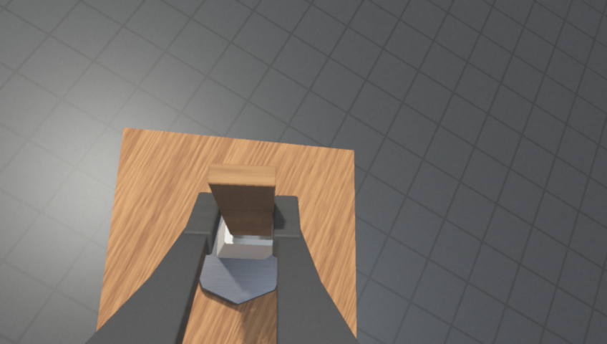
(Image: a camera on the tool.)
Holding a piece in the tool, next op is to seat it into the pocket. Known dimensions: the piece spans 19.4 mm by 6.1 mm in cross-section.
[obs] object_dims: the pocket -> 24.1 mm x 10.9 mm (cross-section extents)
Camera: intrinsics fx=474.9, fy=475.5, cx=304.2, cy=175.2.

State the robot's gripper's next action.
Tilt the piece's upper end 9° to the right, pivoting on its bottom. Shift the piece 3.6 mm to the right and 2.1 mm toward the top of the picture. Then guide it straight in.
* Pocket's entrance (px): [256, 228]
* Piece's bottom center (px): [251, 229]
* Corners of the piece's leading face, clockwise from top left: [230, 221], [272, 223], [271, 236], [229, 234]
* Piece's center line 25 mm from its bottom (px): [249, 218]
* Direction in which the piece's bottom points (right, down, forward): [-0.08, 0.28, 0.96]
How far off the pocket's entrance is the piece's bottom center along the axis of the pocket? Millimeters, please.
Can't tell exactly from nearly end-on: probably 0 to 12 mm. A look from the side would help.
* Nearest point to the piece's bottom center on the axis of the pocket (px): [258, 224]
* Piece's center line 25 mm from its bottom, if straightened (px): [258, 218]
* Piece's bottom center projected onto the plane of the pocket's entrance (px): [248, 232]
